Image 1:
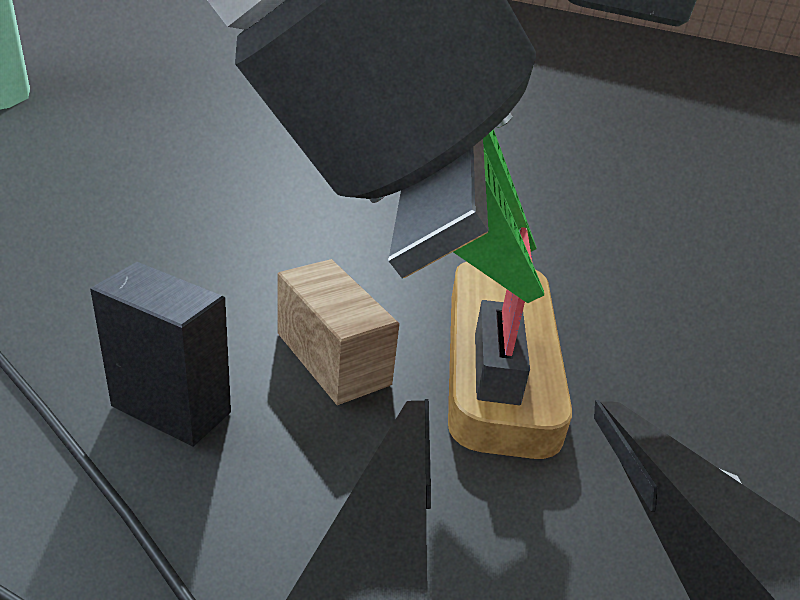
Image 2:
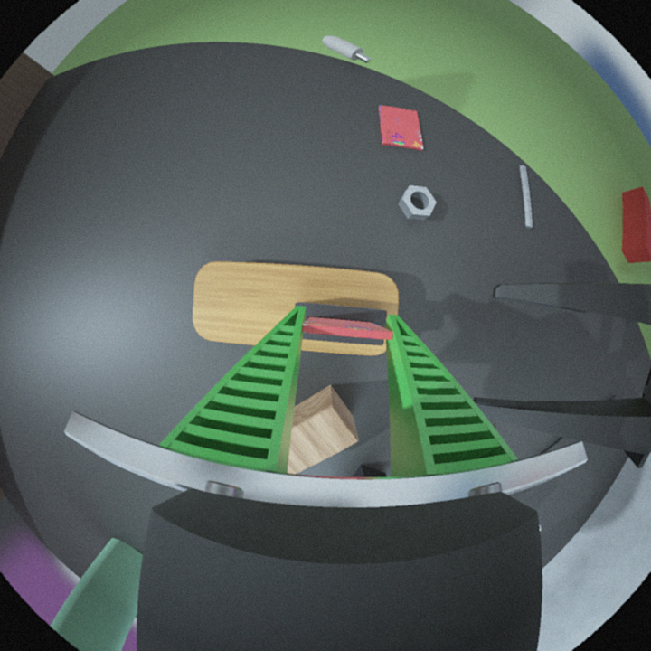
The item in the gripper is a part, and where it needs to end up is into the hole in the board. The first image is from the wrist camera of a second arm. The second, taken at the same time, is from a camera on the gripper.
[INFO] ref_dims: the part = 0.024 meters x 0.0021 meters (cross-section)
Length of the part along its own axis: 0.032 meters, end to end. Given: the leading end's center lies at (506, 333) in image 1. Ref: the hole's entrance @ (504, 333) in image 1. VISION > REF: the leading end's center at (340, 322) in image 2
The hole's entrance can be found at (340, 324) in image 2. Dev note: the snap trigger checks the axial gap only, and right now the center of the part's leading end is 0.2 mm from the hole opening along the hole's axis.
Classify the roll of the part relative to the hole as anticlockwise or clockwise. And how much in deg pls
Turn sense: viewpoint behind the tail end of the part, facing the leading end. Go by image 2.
0 degrees
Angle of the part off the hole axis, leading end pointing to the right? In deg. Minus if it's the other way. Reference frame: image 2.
0
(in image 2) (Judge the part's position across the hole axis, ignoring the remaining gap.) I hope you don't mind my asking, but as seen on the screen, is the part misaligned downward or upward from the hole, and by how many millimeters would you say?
Upward, 0.7 mm
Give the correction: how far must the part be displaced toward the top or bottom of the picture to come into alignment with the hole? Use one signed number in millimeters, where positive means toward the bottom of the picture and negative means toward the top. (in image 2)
+0.7 mm
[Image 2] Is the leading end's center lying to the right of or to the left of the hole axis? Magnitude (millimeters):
Right, 0.2 mm
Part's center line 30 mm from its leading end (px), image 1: (525, 251)
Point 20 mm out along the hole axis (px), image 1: (515, 280)
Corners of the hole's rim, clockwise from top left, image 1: (497, 310), (507, 311), (512, 358), (500, 356)
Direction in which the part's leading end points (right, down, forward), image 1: [-0.10, 0.83, 0.55]
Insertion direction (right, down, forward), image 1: [-0.10, 0.83, 0.55]
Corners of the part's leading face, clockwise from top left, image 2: (309, 317), (371, 322), (371, 328), (309, 322)
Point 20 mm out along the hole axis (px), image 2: (344, 330)
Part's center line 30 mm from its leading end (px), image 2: (347, 331)
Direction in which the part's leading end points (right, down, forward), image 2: [0.00, -0.09, 1.00]
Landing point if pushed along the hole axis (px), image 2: (340, 322)
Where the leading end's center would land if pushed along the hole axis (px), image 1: (506, 333)
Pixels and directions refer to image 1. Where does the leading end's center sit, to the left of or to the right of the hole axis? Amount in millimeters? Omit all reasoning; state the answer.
Right, 0.7 mm
